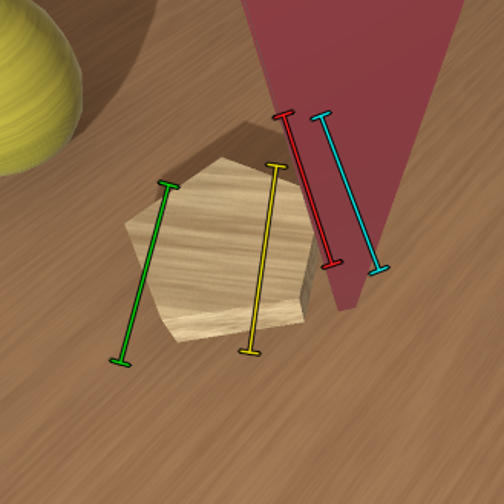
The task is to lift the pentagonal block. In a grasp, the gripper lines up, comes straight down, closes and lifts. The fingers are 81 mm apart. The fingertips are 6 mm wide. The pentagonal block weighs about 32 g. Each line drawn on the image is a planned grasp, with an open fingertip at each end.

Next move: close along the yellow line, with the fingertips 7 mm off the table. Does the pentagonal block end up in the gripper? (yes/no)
yes
